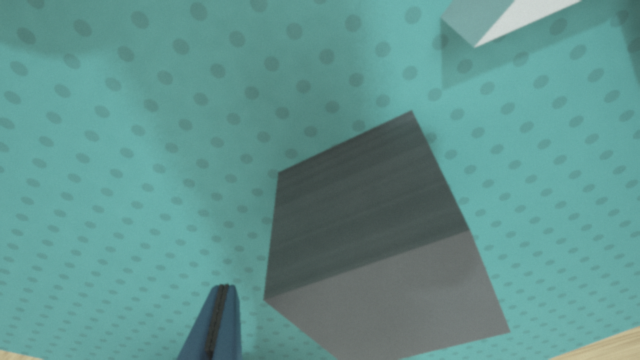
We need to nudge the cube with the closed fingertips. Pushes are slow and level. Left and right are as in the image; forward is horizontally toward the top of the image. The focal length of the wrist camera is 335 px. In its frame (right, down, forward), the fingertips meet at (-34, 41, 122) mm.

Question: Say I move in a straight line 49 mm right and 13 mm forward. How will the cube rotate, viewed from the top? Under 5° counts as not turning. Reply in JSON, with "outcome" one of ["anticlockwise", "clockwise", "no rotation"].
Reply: {"outcome": "anticlockwise"}

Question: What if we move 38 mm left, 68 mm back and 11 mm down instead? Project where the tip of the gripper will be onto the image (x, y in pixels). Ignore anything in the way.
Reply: (179, 347)

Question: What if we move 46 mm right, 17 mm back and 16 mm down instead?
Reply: (346, 278)
